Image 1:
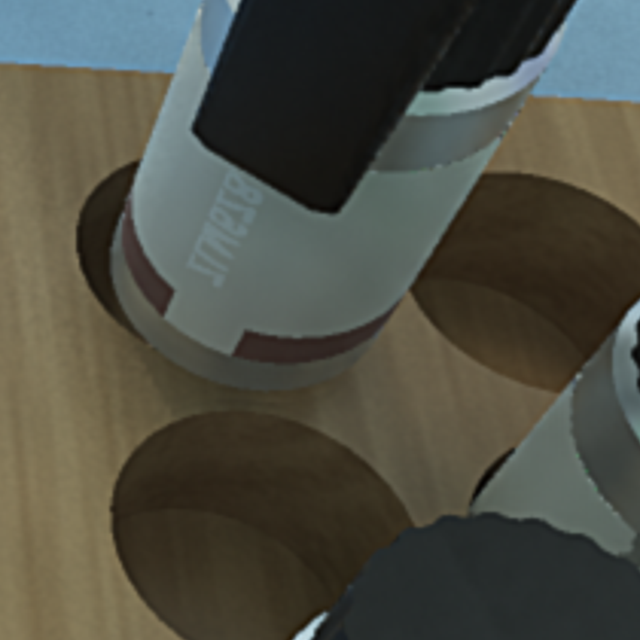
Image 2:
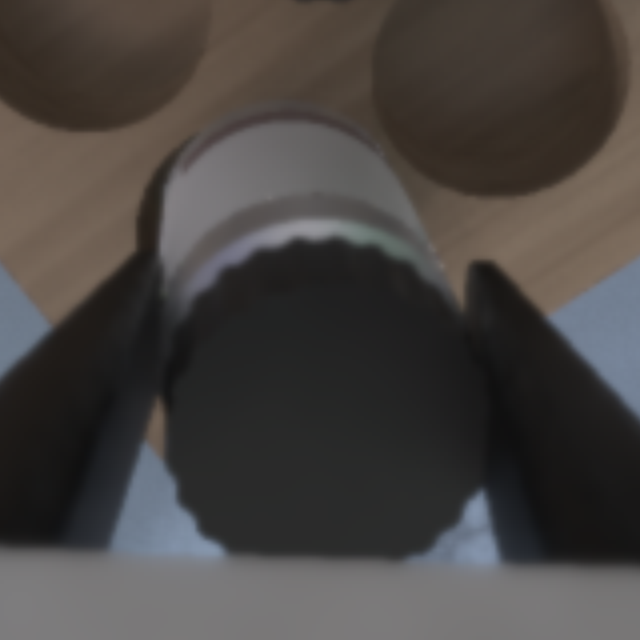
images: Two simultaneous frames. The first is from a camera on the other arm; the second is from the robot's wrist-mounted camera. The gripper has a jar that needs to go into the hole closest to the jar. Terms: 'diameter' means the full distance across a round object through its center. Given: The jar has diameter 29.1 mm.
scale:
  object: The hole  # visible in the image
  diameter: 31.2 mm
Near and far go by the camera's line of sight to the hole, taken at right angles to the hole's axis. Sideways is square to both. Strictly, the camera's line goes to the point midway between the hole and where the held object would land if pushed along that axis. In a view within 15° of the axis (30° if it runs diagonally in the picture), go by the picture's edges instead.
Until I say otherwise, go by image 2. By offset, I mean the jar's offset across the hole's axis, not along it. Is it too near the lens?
Yes
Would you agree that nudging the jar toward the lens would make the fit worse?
Yes
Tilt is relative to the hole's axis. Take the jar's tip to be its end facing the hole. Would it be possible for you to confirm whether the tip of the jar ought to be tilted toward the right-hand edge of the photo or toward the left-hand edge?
It ought to be tilted toward the right-hand edge.
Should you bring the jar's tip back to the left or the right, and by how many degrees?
The right, 5.9°
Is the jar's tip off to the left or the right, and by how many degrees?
The left, 5.9°
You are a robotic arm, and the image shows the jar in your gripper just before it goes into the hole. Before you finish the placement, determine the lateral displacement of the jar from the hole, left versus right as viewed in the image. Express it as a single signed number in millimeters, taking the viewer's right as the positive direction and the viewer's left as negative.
+2 mm
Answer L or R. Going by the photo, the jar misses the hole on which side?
R
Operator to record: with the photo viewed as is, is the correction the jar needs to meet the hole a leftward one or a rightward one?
Leftward
